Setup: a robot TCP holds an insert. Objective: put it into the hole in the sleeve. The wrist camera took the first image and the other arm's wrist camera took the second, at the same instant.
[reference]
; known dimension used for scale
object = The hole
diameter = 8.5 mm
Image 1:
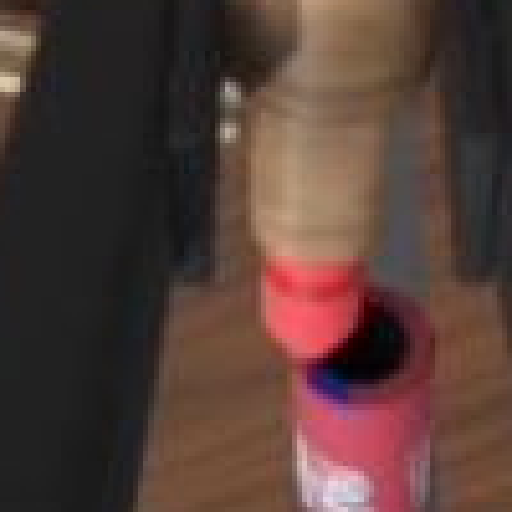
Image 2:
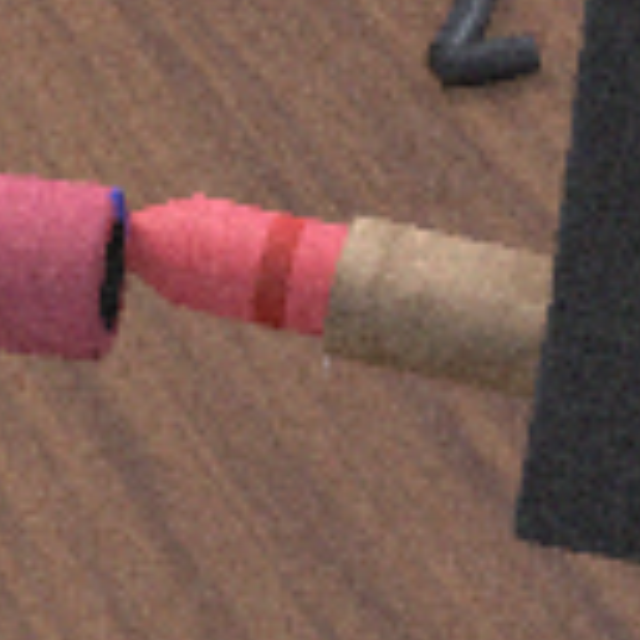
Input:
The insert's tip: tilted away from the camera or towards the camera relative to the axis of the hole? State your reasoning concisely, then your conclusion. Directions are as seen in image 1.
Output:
If it were straight, the insert would be seen about 32° from end-on
It's seen about 37° from end-on
Its tail end leans 37 - 32 = 5° away from the camera, so its tip points towards the camera
Answer: Towards
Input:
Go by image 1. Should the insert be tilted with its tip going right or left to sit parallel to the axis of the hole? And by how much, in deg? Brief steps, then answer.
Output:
Tip at [308, 339]
30 mm back along its center line: [324, 96]
If it were straight, that would be at [297, 120]
The difference has a component of 27.4 px right
At about 13.07 px/mm, that's 27.4 / 13.07 = 2.1 mm
Its tail end leans asin(2.1 / 30) = 4° that way, so its tip points left
Answer: Right, 4°
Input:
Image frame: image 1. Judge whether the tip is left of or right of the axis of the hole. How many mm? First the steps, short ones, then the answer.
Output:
Tip at [308, 339], hole at [362, 343]
Gap along the axis ≈ 0.3 mm
Pushed straight in, it lands at [308, 341]
Its miss has a component of 53.6 px left
Scale that way ≈ 11.34 px/mm
Offset = 53.6 / 11.34 = 4.7 mm
Answer: Left, 4.7 mm
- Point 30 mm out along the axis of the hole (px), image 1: [359, 125]
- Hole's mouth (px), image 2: [112, 275]
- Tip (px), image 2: [130, 238]
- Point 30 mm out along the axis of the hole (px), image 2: [524, 320]
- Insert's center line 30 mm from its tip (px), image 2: [529, 326]
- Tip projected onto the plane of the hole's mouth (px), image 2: [126, 238]
